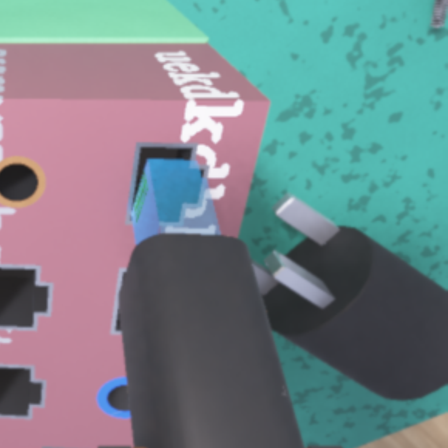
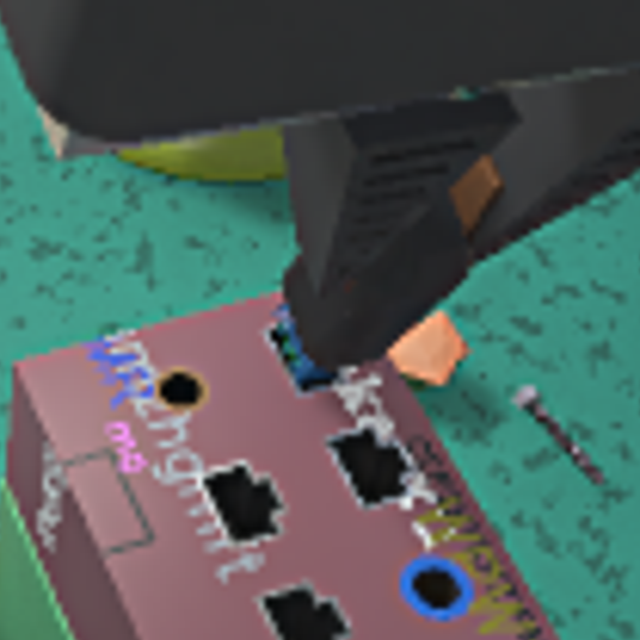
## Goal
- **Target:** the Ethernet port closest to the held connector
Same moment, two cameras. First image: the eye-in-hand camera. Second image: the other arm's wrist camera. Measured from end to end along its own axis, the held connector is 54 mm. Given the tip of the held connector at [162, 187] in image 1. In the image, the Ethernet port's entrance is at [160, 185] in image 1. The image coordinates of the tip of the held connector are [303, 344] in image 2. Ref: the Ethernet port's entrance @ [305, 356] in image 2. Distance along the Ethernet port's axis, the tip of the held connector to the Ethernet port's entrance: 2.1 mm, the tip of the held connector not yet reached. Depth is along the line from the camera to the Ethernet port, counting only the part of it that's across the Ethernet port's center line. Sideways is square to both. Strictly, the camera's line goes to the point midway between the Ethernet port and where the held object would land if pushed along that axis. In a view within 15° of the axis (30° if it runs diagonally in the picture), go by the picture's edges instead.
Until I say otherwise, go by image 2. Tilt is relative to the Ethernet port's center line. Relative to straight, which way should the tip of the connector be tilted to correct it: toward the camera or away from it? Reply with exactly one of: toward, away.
toward
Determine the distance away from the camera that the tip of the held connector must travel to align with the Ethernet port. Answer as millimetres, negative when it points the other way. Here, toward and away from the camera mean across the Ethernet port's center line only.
-0.5
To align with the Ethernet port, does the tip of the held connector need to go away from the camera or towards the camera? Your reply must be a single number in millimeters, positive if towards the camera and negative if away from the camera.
0.5
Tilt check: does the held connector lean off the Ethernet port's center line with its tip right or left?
left
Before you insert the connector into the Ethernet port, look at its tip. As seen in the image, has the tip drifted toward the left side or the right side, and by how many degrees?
The left side, 12 degrees
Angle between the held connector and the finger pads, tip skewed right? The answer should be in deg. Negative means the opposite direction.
5
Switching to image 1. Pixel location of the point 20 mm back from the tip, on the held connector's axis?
[184, 306]
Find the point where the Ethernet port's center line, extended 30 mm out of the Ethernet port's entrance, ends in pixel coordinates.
[217, 313]
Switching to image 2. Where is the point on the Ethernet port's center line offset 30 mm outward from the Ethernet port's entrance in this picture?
[338, 229]
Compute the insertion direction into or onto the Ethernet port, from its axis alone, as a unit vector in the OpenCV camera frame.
[-0.02, 0.63, 0.77]
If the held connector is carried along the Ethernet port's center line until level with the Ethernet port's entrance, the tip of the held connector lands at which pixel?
[301, 352]
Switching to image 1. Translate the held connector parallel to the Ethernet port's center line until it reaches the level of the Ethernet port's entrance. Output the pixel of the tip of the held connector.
[159, 180]
